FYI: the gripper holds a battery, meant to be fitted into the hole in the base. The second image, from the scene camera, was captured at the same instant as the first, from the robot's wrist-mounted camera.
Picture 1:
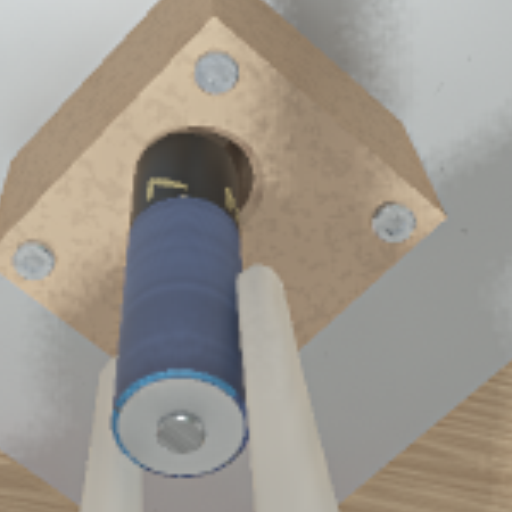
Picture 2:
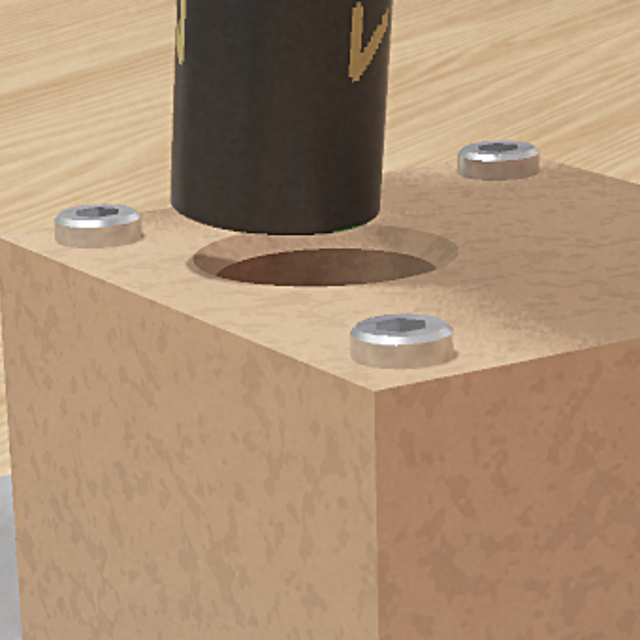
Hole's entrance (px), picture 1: x=200, y=184
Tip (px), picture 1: x=185, y=176
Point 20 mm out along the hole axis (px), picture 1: x=204, y=253
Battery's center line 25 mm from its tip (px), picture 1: x=183, y=282
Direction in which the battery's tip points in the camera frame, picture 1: [0.05, -0.45, 0.89]
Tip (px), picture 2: x=274, y=210
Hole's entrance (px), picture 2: x=325, y=254
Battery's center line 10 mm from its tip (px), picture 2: x=281, y=63
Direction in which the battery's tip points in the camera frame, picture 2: [-0.04, 0.91, 0.41]
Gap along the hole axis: 3 mm
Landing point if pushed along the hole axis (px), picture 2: x=276, y=260
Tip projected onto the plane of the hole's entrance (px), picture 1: x=184, y=166
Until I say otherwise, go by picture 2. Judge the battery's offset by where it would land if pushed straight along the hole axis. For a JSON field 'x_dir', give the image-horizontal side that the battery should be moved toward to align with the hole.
right
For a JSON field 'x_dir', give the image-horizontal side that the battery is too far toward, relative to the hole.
left
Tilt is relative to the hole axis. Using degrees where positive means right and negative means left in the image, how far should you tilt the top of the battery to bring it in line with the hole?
-4.5°
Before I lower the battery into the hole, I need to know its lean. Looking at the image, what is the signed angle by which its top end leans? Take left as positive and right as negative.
-4.5°
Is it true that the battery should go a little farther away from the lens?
Yes
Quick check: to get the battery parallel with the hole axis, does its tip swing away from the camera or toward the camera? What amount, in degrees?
2.7 degrees toward
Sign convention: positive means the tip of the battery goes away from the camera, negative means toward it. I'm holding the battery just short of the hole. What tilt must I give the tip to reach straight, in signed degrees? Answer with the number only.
-2.7
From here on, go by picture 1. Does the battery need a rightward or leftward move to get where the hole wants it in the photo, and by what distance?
Rightward, 2 mm
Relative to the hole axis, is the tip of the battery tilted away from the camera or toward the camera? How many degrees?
5.0 degrees toward
